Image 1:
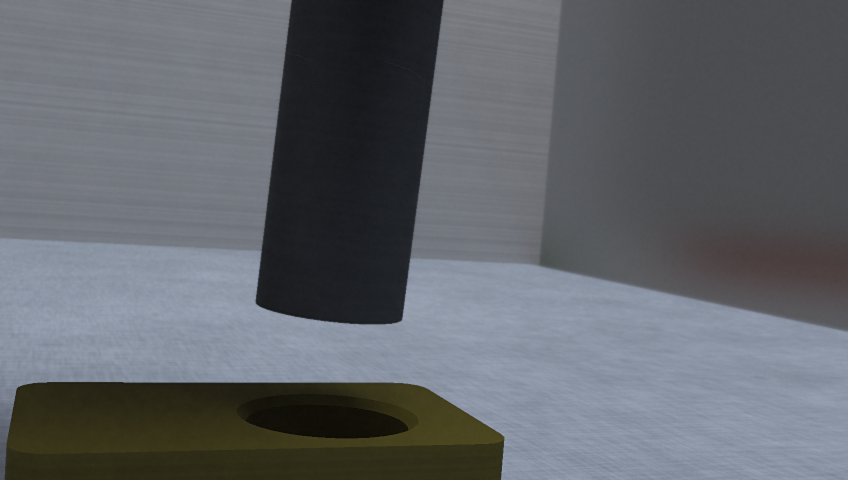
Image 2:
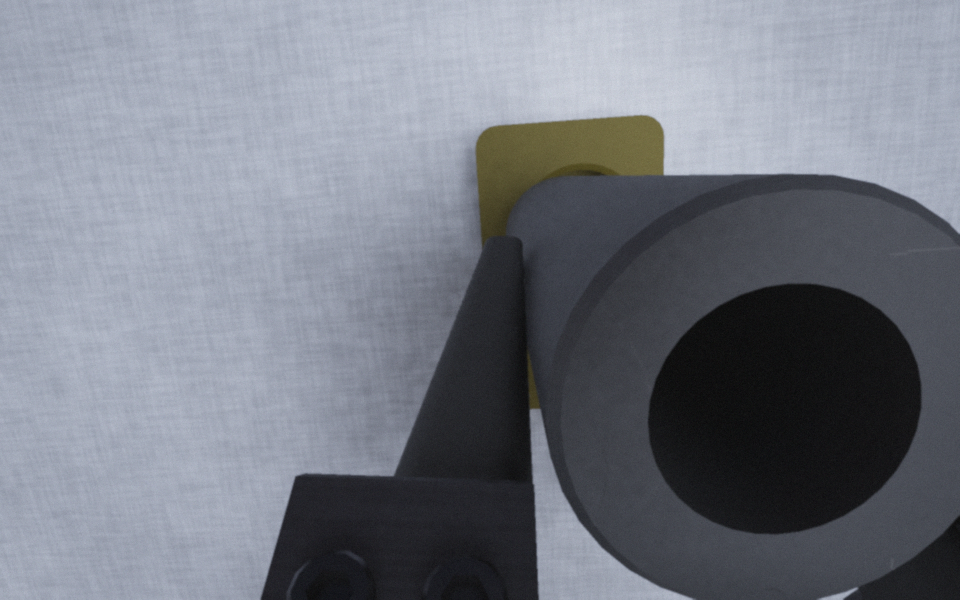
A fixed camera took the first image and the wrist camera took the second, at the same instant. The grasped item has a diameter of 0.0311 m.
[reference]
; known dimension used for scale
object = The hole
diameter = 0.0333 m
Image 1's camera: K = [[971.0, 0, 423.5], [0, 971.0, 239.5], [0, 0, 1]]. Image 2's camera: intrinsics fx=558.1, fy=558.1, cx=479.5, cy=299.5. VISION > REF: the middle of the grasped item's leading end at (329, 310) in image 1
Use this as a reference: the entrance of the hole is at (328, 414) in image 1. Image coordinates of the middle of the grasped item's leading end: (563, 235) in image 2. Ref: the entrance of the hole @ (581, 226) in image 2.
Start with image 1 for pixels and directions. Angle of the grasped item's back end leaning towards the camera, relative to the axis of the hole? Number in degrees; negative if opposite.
+1

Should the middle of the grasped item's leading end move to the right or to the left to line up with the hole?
Right

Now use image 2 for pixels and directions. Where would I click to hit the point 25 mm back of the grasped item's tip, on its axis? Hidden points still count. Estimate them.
(577, 246)

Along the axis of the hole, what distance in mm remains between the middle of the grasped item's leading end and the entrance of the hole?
21 mm

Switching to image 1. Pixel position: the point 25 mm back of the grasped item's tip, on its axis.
(344, 192)

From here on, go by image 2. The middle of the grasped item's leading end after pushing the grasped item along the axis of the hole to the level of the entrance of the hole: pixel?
(557, 225)

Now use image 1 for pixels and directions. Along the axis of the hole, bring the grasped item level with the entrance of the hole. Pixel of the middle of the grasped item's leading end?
(322, 405)

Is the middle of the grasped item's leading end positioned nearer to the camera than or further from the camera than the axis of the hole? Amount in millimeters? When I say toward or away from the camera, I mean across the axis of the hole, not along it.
7 mm further

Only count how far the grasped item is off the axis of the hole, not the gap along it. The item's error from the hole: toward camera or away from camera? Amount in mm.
Away from camera, 7 mm.

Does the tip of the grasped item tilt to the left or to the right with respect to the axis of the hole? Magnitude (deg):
3 degrees left

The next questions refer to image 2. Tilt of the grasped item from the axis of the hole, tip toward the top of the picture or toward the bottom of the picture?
Down

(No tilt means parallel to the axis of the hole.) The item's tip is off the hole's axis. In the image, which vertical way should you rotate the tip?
Up
